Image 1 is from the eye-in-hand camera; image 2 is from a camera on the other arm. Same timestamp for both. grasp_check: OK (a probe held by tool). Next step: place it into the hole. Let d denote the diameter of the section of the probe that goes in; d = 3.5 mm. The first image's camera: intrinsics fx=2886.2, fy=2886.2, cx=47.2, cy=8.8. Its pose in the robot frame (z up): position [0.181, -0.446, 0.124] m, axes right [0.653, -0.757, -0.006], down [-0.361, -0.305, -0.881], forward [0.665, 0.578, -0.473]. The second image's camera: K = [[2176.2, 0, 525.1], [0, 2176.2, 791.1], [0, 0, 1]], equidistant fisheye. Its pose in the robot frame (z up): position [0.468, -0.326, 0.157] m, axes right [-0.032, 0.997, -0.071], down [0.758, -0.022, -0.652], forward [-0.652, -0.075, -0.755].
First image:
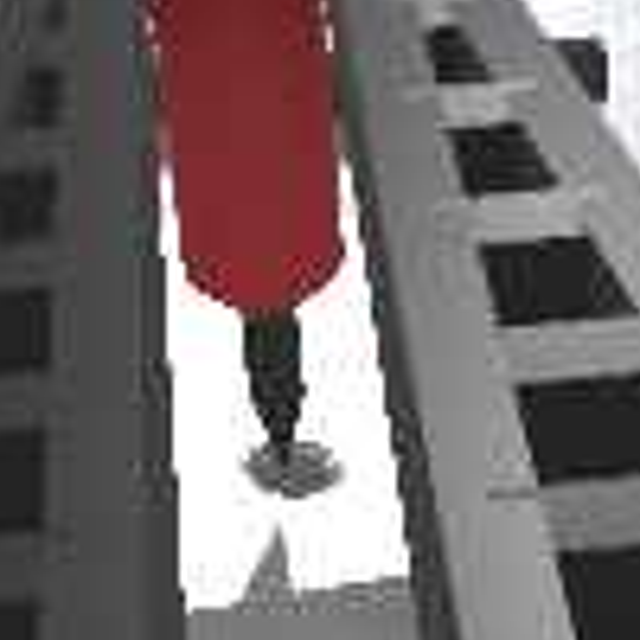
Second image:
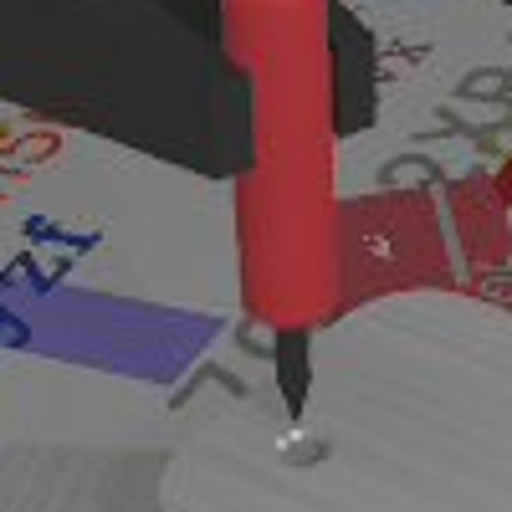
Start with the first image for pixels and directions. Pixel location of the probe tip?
(284, 464)
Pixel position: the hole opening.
(293, 467)
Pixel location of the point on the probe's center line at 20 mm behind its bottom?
(255, 185)
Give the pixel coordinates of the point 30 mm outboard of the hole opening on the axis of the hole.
(311, 39)
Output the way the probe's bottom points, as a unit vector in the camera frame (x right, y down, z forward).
[0.12, 0.87, 0.47]
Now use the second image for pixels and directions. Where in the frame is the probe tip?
(296, 421)
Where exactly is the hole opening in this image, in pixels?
(303, 447)
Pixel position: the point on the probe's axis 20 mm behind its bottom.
(286, 254)
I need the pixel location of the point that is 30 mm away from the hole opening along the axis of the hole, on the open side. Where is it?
(259, 204)
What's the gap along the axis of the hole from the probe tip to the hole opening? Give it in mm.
1.8 mm
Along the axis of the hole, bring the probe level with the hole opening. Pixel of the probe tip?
(298, 434)
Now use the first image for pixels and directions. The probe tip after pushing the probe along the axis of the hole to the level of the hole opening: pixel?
(283, 487)
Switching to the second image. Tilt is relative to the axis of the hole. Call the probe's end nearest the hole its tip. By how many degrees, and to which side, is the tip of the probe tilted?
6° to the left
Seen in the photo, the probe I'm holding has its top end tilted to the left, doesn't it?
No
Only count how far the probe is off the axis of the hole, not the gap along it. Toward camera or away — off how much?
2.2 mm away from the camera.
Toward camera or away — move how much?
2.2 mm toward the camera.
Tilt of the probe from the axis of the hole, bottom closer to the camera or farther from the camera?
closer
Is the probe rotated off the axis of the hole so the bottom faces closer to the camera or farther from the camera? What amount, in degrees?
3° closer
